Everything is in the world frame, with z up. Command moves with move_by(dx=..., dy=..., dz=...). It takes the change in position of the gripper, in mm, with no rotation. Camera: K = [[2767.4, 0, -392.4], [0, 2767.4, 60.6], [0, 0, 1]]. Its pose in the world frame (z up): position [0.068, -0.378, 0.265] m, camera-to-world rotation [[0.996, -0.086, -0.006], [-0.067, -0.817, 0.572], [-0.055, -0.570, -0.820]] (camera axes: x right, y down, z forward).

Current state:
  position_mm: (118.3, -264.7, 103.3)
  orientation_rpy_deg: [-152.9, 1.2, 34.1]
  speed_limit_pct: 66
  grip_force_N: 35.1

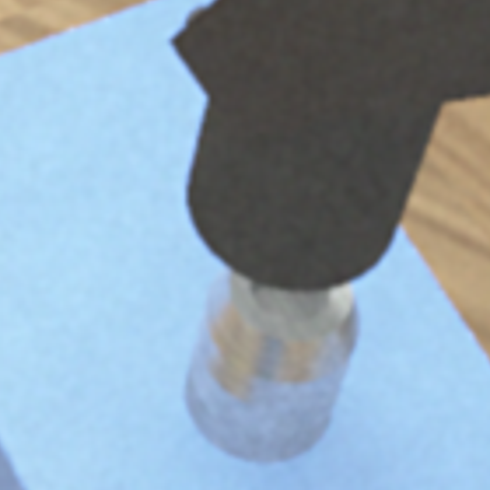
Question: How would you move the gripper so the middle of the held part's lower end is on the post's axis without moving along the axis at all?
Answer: move_by(dx=1.2, dy=-1.6, dz=0.0)

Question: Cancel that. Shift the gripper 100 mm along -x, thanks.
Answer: move_by(dx=-100.0, dy=0.0, dz=0.0)
